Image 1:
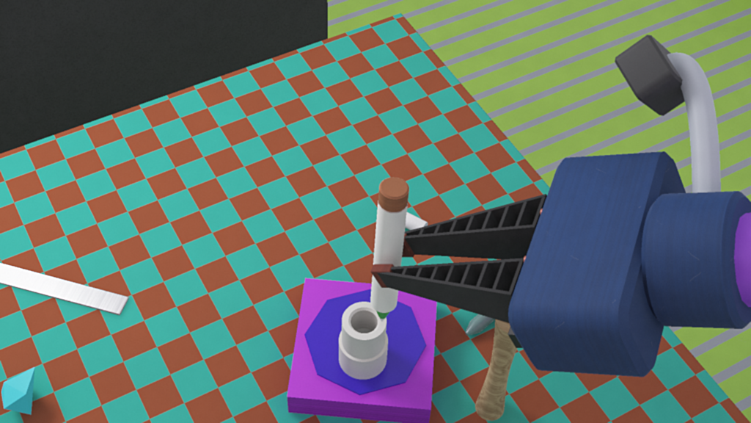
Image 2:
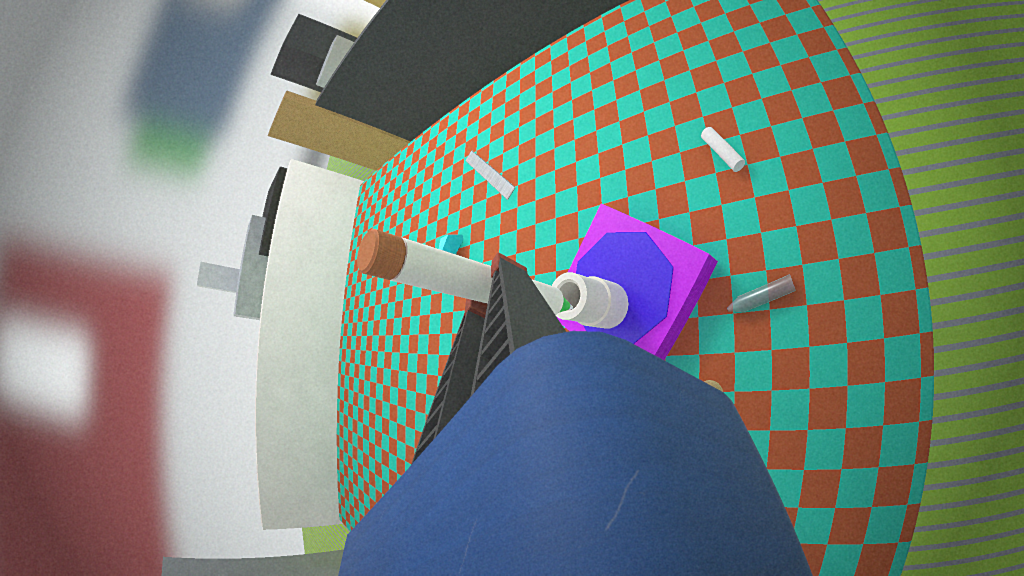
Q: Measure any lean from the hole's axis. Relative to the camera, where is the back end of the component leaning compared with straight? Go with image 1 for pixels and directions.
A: Away from the camera
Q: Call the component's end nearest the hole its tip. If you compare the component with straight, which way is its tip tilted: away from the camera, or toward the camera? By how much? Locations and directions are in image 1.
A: Toward the camera, 3 degrees
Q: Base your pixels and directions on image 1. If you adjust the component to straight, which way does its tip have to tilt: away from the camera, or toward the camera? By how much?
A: Away from the camera, 3 degrees
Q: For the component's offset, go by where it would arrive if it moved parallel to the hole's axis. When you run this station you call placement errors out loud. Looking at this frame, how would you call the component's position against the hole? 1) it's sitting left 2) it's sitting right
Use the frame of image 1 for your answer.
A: 2
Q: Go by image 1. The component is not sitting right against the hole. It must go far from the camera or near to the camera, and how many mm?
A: Far from the camera, by 3 mm.
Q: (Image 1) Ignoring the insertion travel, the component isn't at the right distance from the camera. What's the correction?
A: Move it farther from the camera.
